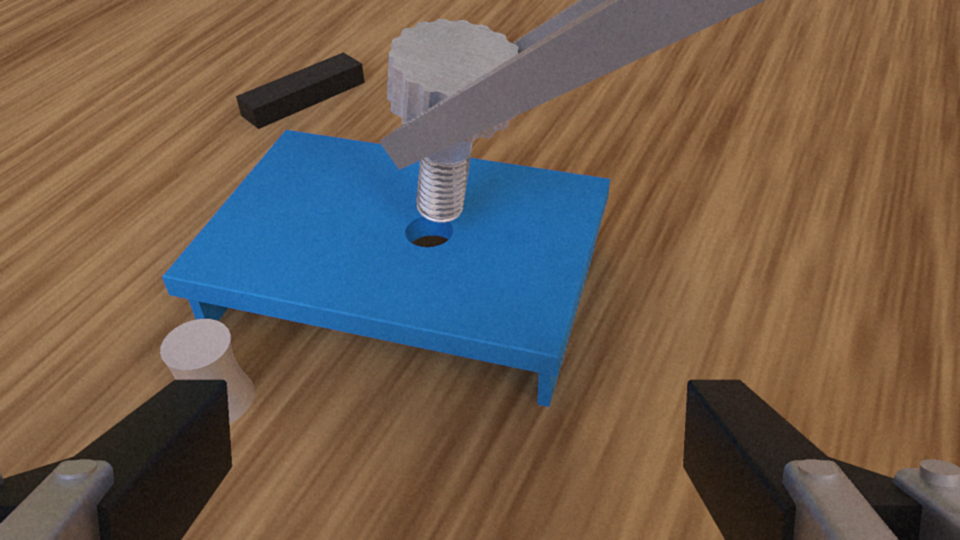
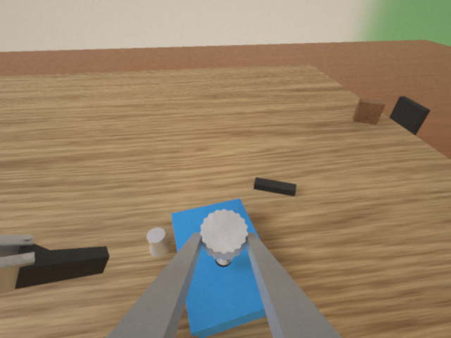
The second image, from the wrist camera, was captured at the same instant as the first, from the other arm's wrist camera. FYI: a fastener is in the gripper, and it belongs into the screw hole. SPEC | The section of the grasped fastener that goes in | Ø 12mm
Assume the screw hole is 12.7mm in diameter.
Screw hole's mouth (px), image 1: [429, 231]
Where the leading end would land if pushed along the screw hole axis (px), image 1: [441, 234]
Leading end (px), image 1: [439, 207]

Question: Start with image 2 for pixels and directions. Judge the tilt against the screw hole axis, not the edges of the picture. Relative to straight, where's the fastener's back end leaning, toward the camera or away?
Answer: It's leaning toward the camera.

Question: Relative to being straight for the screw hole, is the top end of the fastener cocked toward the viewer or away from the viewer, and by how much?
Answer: Toward the viewer, 10°

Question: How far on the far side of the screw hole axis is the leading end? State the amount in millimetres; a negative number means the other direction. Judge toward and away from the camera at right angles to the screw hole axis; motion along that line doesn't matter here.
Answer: -4
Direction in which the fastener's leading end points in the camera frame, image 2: [0.00, 0.65, 0.76]
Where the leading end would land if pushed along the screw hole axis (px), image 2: [223, 263]
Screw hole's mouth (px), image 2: [223, 259]
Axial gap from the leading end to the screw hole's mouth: 9 mm

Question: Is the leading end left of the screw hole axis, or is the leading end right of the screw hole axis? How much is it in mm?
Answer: 1 mm right
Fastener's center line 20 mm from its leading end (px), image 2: [223, 246]

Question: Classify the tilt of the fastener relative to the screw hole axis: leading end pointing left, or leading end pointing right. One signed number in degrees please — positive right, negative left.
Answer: 0
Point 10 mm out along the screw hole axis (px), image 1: [426, 201]
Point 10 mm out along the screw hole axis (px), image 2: [223, 252]
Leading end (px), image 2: [223, 257]

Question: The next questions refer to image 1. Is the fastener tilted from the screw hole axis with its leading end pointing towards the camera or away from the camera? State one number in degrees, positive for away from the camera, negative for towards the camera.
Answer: 6

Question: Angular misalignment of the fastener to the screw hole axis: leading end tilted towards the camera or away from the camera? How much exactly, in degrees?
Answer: 6° away

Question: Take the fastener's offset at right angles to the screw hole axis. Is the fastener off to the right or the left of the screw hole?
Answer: It's off to the right.

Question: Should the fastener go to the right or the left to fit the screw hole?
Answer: It should go to the left.
